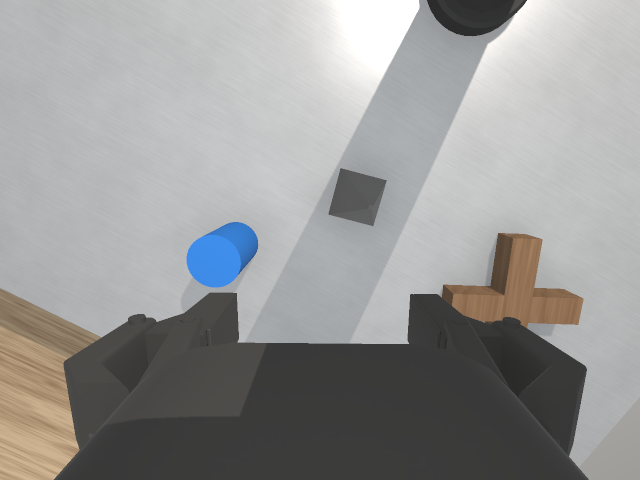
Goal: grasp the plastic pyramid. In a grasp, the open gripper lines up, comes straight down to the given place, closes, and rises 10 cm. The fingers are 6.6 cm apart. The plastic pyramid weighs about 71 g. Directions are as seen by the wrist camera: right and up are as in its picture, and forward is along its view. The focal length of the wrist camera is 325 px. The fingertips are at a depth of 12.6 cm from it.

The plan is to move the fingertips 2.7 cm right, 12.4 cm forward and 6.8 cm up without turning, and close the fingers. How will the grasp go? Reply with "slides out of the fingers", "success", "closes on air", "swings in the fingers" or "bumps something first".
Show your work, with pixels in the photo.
Open fingertips: [314, 189] and [400, 189]
Their height above the table: 7.7 cm
Way in: clear.
The fingers overlap it by 1.8 cm from their tips.
Width at the pads: 1.3 cm
Once gripped, the pads press on it about 20° from head-on.
Weight: about 71 g
Center of mass: [359, 199], 0.4 cm horizontally from the middle of where it's gripped
The pads can hold that.
Answer: success
